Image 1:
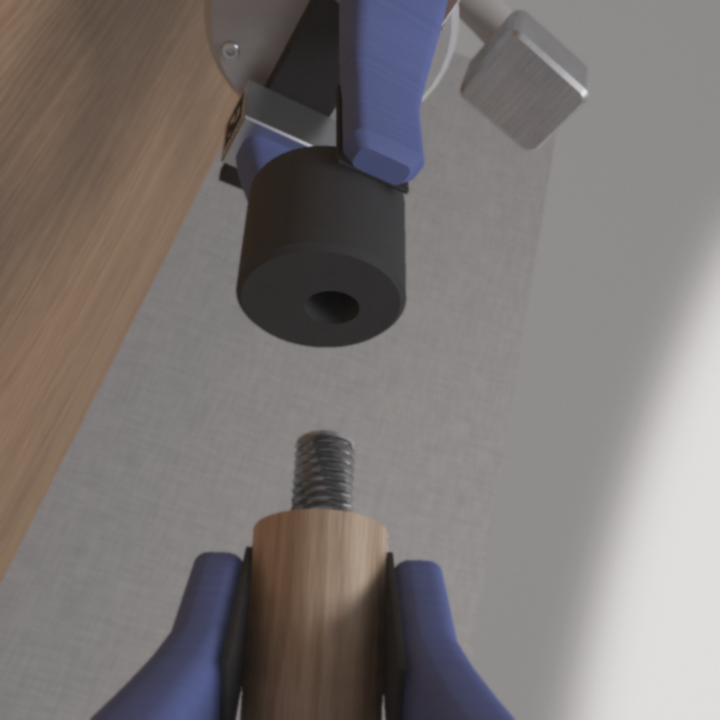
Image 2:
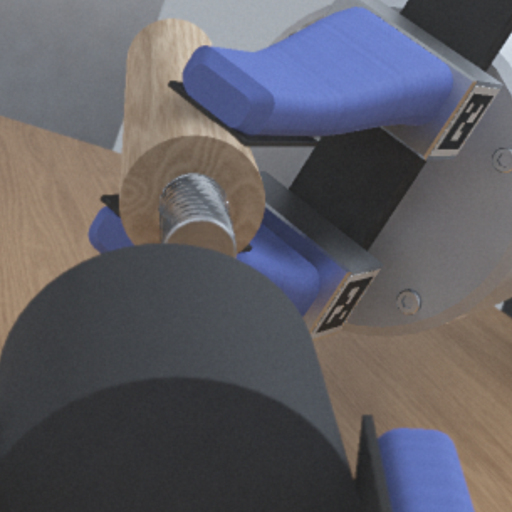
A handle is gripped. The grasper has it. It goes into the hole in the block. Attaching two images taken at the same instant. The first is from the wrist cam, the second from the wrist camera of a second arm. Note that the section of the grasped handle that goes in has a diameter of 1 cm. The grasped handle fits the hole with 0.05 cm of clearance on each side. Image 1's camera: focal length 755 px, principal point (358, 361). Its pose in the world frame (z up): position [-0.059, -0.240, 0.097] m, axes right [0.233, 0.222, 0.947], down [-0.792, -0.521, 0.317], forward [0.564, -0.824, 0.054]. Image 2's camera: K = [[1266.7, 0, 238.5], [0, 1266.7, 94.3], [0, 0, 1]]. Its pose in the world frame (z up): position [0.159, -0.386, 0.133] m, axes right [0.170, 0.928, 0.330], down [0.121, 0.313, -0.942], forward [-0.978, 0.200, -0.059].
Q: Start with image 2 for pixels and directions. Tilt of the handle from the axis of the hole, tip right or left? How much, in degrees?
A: 0°

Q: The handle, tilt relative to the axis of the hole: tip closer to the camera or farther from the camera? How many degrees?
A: 0°

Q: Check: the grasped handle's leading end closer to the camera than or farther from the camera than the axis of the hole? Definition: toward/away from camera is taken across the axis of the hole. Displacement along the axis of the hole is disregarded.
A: Farther

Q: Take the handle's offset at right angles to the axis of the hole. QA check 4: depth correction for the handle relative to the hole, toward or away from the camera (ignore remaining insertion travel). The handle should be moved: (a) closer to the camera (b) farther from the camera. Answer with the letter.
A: a

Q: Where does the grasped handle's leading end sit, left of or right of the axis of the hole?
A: Right

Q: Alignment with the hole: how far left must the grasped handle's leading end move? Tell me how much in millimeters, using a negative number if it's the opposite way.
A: 6.0
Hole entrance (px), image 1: (332, 308)
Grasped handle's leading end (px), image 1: (325, 442)
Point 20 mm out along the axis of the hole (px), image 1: (327, 395)
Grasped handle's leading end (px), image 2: (199, 252)
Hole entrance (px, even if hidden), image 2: (159, 362)
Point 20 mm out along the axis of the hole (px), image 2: (153, 274)
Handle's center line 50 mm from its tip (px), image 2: (180, 120)
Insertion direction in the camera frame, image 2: [0.09, 0.32, -0.94]
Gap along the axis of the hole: 33.2 mm
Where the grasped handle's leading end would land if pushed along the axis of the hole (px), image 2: (220, 390)
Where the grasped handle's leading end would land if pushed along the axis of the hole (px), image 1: (333, 284)

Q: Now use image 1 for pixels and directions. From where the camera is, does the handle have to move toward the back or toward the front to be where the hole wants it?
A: back
